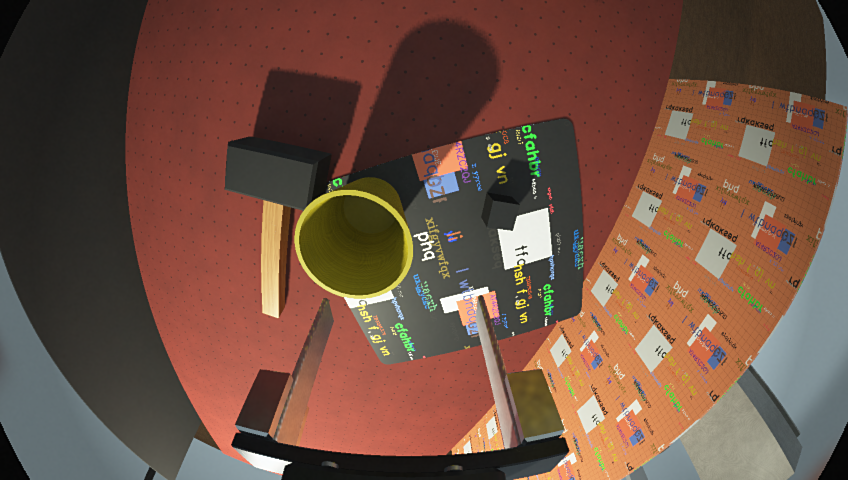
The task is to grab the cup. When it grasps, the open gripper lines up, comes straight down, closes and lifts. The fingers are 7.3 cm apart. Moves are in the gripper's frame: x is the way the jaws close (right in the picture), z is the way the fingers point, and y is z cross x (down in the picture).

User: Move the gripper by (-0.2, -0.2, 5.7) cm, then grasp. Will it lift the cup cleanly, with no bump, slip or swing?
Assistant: No

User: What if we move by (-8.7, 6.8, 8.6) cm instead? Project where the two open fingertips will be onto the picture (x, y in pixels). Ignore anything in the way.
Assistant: (282, 305) and (354, 307)

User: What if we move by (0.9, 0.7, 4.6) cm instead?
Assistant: (363, 274) and (476, 271)

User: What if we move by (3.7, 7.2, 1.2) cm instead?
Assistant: (411, 379) and (515, 371)

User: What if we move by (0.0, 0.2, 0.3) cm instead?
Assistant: (333, 309) and (474, 307)

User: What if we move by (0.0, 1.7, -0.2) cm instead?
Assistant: (337, 336) and (473, 334)

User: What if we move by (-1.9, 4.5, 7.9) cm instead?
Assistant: (343, 291) and (431, 290)

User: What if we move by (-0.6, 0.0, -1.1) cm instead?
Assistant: (313, 324) and (466, 323)

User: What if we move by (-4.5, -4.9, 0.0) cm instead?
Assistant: (230, 224) and (375, 217)
